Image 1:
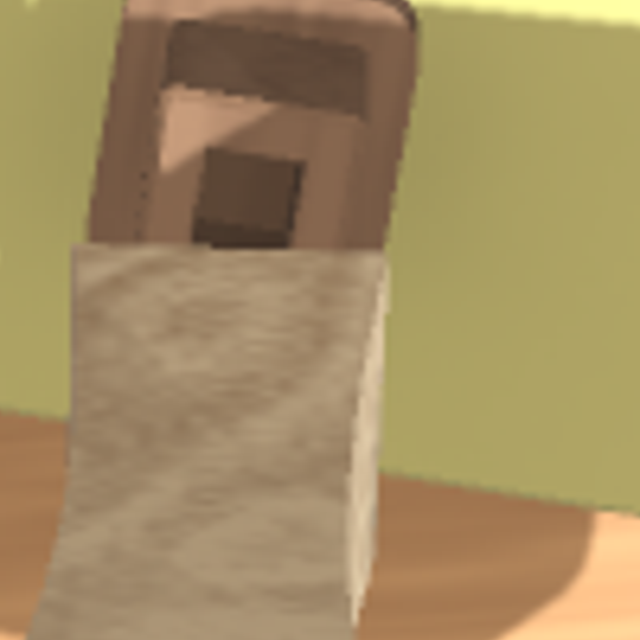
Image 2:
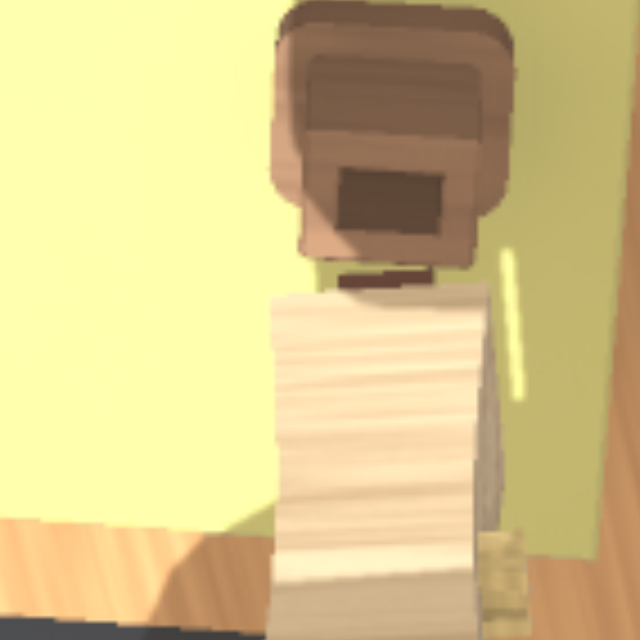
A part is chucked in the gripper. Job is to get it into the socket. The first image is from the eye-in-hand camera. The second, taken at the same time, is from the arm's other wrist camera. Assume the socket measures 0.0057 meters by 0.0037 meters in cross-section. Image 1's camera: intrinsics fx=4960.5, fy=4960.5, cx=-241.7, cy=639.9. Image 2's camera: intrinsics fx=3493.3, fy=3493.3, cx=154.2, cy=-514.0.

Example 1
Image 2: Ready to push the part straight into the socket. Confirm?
No. Twist the part 7.9 deg clockwise, as seen from its rear end. Then slide it straight in.

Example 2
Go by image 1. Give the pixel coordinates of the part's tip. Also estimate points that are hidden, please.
(232, 315)

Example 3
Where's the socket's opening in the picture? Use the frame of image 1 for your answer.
(243, 227)

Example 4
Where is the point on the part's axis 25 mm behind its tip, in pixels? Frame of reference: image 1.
(208, 572)

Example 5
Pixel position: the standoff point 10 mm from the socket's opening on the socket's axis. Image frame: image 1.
(235, 312)

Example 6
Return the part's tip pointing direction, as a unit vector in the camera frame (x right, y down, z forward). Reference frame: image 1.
[0.12, -0.38, 0.92]

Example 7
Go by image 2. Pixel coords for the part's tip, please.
(389, 296)

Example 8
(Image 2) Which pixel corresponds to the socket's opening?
(389, 203)

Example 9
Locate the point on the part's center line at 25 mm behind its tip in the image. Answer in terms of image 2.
(383, 568)

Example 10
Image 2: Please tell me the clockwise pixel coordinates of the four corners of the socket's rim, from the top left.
(340, 169), (443, 175), (439, 237), (336, 230)

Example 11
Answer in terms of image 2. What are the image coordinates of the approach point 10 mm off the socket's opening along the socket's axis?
(387, 292)

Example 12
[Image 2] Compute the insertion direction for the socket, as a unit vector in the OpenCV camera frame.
[0.07, -0.27, 0.96]

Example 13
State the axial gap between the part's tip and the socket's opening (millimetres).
10.2 mm

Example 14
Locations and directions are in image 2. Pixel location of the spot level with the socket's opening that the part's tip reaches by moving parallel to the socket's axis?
(390, 204)

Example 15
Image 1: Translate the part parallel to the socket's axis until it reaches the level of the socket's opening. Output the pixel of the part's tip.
(241, 228)
